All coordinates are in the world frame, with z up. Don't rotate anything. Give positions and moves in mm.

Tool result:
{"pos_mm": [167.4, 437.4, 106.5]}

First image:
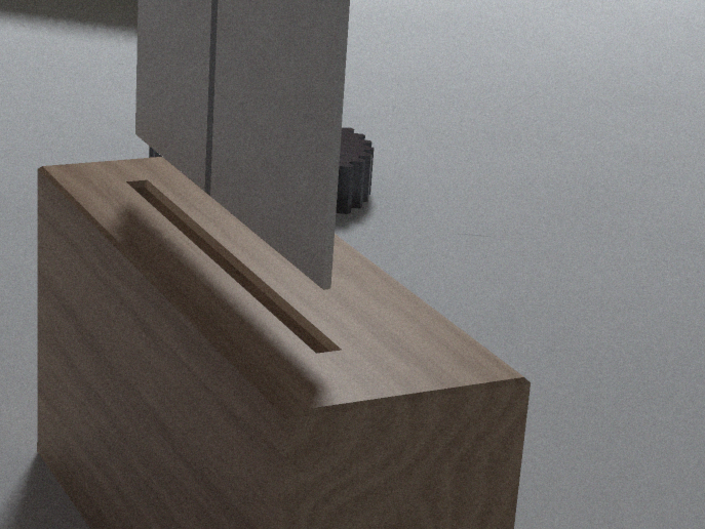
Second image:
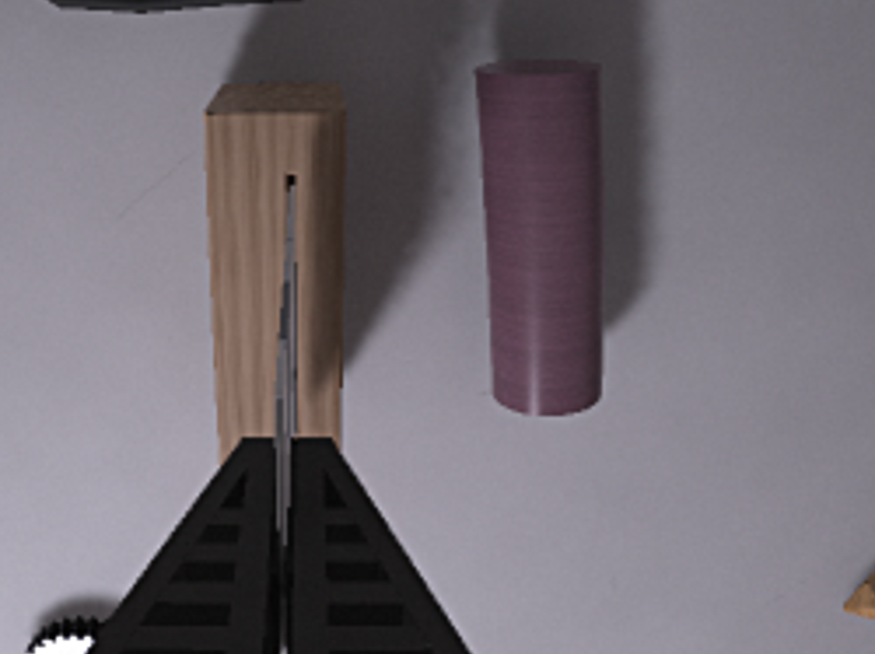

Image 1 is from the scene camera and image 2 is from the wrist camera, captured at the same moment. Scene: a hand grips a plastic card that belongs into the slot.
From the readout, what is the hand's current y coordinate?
437.4
